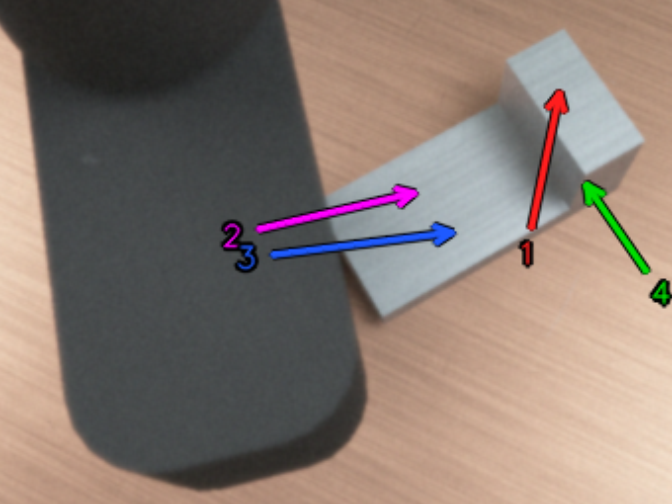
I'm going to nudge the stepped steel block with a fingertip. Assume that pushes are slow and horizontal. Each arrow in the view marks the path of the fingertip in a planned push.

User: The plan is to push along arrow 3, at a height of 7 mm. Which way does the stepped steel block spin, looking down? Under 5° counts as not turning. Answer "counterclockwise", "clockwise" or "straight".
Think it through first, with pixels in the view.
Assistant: The push goes from (273, 254) to (451, 232).
In the view, it goes mostly right.
The center of mass is at (505, 167). Projected to the push's height, it's at (504, 173).
The push's line passes below the center of mass.
Pushing right, below the center of mass, turns it counterclockwise.
Answer: counterclockwise
